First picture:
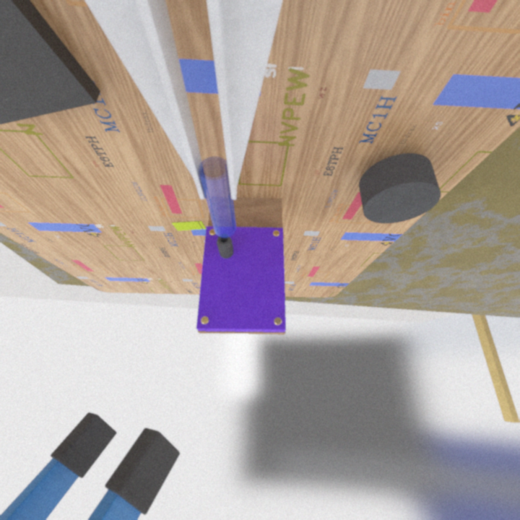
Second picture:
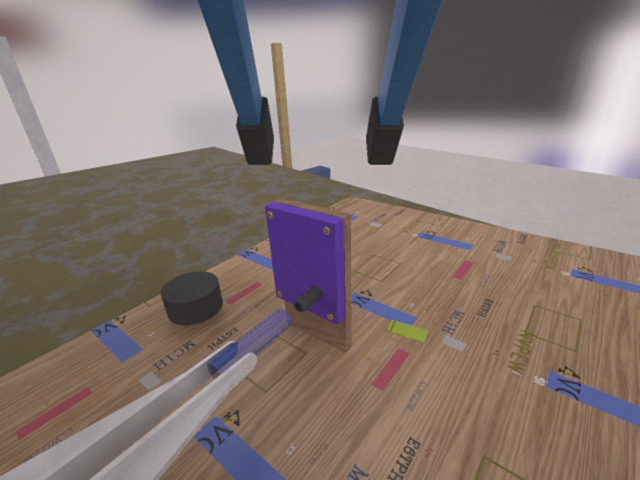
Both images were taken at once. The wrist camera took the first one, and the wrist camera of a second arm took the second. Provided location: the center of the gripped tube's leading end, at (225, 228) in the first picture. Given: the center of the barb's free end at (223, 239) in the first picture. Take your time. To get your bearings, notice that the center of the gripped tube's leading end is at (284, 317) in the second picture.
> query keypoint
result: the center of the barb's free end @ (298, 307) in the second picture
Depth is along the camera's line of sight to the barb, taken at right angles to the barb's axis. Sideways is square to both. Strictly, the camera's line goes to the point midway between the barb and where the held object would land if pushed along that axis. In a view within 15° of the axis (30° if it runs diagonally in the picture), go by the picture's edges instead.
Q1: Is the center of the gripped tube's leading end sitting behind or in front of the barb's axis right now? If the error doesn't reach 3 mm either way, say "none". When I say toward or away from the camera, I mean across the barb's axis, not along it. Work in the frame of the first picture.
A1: none
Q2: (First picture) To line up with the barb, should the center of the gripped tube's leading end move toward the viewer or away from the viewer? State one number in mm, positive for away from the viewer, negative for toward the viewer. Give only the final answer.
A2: -1.1
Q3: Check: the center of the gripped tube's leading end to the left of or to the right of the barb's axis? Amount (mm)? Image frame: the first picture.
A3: 2.3 mm right
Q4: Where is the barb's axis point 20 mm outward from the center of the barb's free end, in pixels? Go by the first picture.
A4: (220, 223)
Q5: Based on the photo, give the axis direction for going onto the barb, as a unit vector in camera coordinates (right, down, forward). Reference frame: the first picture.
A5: [-0.02, 0.40, 0.92]
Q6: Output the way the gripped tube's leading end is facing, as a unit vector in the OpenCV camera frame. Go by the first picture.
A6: [-0.02, 0.40, 0.92]
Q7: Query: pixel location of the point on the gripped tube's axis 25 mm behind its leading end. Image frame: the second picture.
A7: (255, 341)
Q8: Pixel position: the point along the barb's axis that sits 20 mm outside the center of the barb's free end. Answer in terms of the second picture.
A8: (277, 324)
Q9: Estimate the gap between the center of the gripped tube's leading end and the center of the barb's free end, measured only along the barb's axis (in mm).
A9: 11.8
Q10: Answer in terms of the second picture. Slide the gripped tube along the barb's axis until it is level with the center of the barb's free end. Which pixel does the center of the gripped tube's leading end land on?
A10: (296, 307)
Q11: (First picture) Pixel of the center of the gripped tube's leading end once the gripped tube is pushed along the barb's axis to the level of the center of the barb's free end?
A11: (226, 237)
